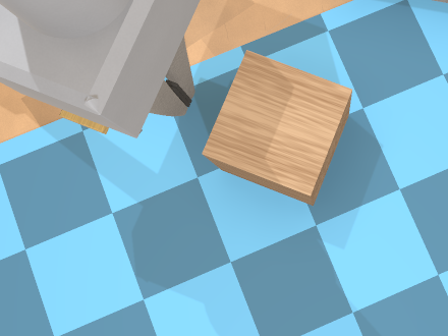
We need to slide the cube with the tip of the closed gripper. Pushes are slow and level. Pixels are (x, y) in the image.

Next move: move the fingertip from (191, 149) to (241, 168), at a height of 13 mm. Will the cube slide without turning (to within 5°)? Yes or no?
No
